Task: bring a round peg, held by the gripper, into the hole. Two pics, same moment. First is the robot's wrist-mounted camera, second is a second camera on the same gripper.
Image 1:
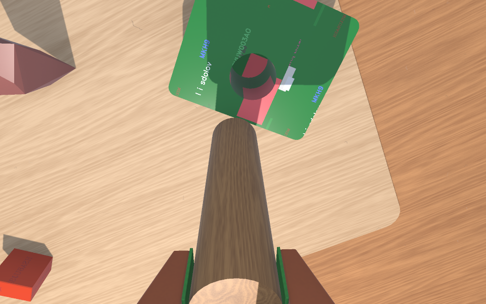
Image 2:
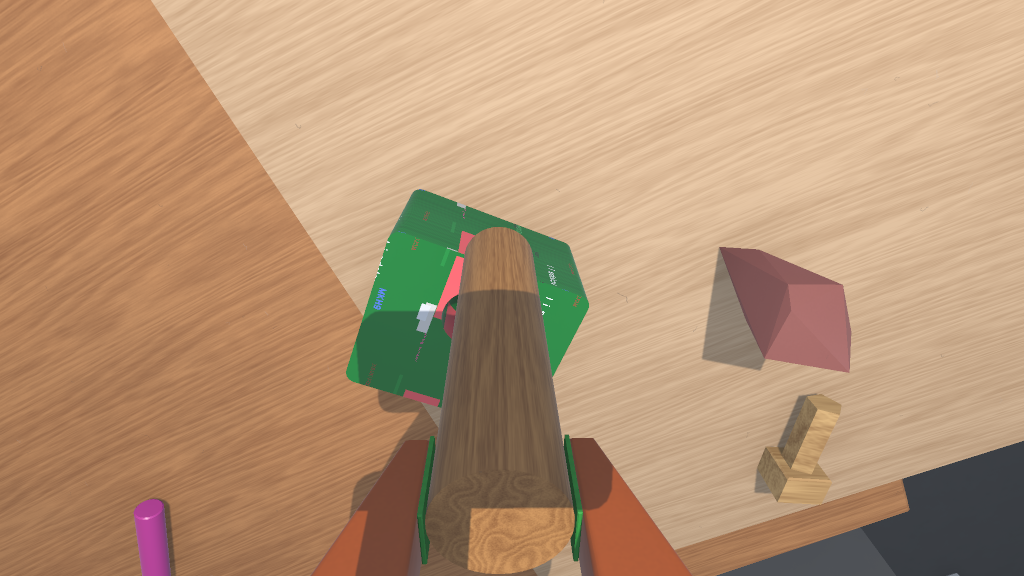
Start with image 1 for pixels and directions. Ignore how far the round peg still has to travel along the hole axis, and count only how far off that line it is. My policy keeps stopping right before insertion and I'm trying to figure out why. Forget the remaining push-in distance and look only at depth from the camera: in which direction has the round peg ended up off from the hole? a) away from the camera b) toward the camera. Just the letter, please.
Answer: a
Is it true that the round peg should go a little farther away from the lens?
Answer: No
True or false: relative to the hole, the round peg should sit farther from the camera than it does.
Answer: False
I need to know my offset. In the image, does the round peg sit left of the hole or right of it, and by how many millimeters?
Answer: Left of it, 12.8 mm
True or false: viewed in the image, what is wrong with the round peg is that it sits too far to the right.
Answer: False
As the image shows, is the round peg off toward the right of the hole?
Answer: No
